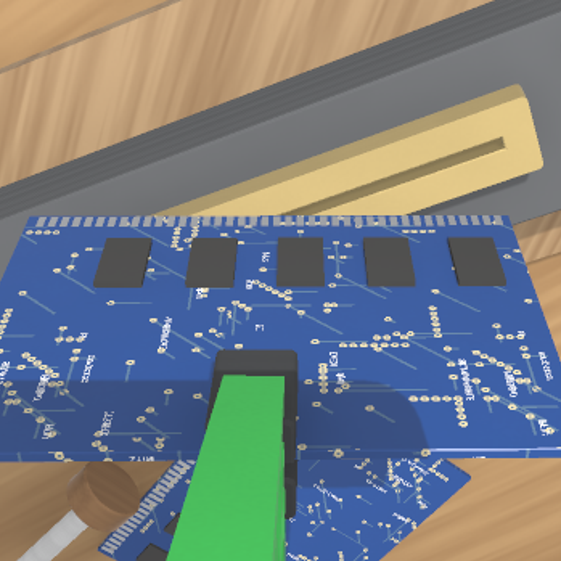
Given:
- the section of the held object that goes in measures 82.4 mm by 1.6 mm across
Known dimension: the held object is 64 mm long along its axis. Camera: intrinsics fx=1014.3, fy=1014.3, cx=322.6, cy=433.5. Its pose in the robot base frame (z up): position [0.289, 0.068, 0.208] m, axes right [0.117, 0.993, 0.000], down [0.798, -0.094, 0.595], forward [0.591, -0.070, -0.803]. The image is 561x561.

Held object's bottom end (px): (270, 219)
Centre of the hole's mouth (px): (284, 219)
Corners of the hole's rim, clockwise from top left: (89, 281), (494, 140), (497, 151), (94, 291)
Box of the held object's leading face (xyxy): [40, 214, 497, 224]
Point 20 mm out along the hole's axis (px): (281, 269)
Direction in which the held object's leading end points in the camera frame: [-0.02, -0.62, 0.78]
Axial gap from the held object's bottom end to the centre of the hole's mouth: 11 mm
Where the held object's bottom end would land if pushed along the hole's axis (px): (272, 193)
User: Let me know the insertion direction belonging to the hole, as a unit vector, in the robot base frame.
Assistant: [0.00, 0.00, -1.00]
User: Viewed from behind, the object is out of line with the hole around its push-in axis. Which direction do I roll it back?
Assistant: Counterclockwise
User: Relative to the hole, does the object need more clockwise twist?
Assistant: No.
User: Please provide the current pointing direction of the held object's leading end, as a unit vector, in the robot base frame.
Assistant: [-0.04, -0.02, -1.00]
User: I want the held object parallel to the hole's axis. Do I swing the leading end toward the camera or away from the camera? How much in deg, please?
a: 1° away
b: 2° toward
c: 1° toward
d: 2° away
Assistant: d
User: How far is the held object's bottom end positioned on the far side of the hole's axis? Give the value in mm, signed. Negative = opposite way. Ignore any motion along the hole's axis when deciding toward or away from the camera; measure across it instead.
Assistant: -5
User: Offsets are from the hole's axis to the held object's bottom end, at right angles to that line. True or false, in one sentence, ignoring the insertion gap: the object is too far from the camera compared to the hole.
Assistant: False, it is not too far from the camera.
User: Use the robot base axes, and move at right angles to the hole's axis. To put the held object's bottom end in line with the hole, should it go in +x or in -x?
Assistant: +x
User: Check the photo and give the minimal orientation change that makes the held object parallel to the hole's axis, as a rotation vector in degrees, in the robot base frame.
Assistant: [1, -2, 0]
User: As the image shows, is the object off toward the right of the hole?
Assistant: No
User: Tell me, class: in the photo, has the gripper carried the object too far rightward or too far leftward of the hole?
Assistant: It has carried it too far leftward.
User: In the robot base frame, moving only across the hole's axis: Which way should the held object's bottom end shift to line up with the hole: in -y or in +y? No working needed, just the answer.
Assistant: +y
